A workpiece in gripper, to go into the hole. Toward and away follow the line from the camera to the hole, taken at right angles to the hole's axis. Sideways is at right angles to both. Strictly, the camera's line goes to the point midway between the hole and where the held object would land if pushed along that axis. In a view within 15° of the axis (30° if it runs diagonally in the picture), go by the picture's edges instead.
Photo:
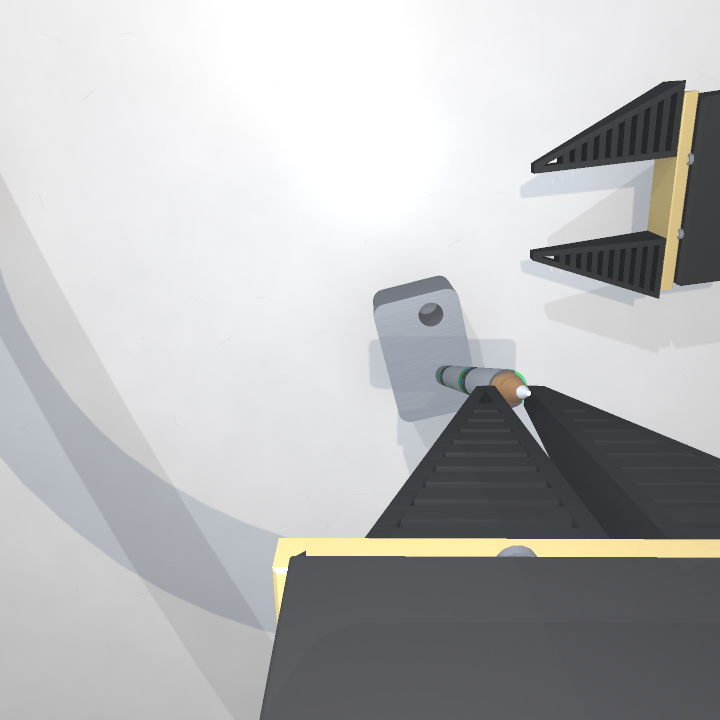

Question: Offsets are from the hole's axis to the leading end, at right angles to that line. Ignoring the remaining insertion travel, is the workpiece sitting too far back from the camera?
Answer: Yes.

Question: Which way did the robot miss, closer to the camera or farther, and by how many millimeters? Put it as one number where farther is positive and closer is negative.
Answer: +16.5 mm

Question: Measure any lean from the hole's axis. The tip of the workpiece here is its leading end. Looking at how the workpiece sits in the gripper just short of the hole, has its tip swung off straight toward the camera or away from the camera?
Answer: Its tip has swung 19° away from the camera.
